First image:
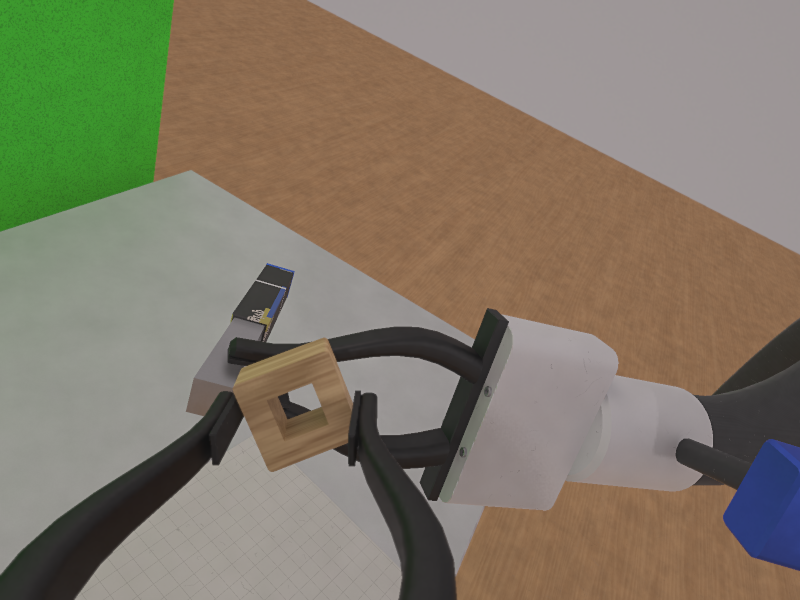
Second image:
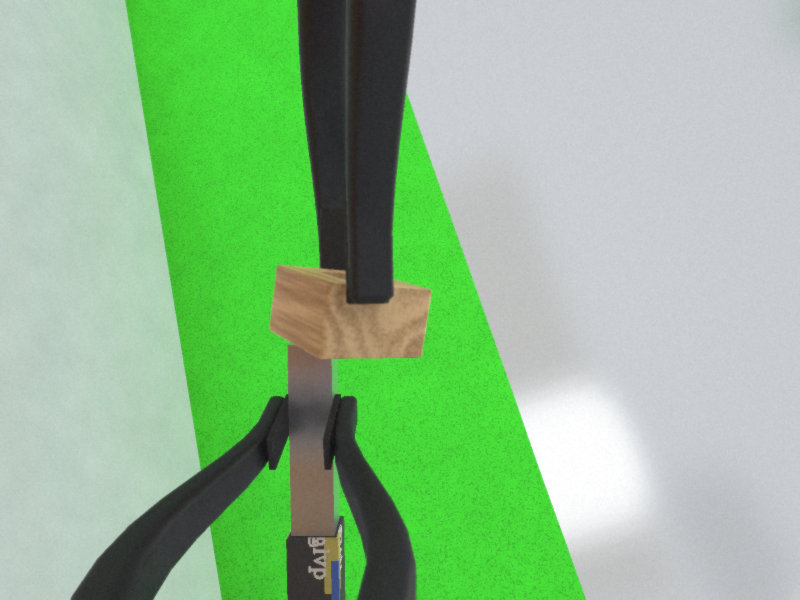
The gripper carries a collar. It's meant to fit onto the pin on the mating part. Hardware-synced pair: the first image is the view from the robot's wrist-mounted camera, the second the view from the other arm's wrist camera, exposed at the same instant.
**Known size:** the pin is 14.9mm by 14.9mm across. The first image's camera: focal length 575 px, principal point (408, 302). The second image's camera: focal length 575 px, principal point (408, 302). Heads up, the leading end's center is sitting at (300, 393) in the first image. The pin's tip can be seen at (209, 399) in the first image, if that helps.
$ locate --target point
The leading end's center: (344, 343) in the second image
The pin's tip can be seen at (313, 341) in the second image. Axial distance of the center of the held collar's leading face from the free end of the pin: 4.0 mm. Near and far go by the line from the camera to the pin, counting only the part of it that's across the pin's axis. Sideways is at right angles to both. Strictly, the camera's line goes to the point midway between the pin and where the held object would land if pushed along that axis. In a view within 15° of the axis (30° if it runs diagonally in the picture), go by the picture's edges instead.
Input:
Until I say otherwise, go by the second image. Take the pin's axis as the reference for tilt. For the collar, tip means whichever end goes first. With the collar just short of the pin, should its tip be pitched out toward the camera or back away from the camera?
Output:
Out toward the camera
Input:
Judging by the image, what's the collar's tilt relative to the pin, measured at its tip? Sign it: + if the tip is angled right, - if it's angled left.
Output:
-8°
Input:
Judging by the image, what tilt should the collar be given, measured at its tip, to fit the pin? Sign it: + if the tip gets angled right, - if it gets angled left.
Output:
8°
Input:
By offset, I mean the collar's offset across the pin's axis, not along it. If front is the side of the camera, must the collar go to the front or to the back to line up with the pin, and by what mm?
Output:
To the back, 33.7 mm.
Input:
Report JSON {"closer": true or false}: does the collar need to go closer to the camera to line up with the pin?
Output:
{"closer": false}
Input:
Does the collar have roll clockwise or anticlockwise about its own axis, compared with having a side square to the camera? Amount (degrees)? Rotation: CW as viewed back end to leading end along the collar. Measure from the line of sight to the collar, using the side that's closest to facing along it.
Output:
31° anticlockwise
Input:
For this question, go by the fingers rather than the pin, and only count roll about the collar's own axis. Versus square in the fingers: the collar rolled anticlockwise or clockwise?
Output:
Anticlockwise
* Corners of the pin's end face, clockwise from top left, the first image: (193, 377), (233, 388), (224, 421), (185, 411)
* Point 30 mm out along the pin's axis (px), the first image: (184, 443)
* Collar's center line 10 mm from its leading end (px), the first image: (299, 402)
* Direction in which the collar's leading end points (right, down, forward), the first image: [-0.15, -0.18, 0.97]
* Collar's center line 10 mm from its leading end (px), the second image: (348, 310)
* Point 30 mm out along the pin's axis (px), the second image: (311, 256)
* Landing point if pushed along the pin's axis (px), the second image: (344, 356)
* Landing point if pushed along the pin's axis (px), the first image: (301, 388)
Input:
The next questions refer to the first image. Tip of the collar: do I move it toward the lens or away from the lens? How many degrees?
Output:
Toward the lens, 9°
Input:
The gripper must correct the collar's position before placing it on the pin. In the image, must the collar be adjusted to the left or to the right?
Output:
To the left
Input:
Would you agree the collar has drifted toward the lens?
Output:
Yes
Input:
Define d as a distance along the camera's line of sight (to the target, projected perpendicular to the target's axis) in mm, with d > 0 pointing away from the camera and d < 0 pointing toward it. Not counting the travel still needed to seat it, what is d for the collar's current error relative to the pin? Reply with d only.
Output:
-18.1
